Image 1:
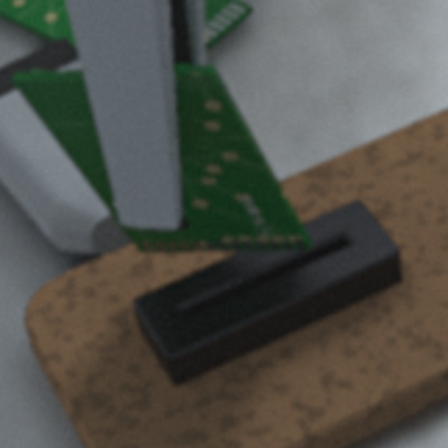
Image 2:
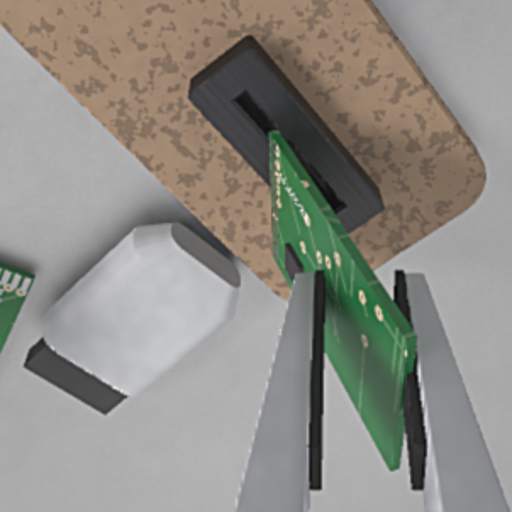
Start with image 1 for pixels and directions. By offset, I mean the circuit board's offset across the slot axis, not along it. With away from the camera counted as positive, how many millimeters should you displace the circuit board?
-5.2 mm

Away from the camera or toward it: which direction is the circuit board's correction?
Toward the camera.

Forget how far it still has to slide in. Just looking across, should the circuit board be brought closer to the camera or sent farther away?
closer

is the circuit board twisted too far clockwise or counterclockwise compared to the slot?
clockwise

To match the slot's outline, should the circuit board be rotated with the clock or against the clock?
against

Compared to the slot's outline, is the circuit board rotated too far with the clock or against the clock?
with

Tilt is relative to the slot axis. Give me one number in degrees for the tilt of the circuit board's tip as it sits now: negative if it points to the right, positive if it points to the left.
-11°

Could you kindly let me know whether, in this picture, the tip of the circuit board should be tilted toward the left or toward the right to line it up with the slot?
The tip should be tilted toward the left.

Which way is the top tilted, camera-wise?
Toward the camera.

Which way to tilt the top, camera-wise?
Away from the camera.

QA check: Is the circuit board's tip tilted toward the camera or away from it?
The tip is tilted 15° away from the camera.

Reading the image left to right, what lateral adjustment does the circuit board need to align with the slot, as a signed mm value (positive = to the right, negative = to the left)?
+5.5 mm

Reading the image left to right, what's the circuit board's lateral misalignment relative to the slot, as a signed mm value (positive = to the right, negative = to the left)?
-5.5 mm

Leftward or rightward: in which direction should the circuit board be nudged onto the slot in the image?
Rightward
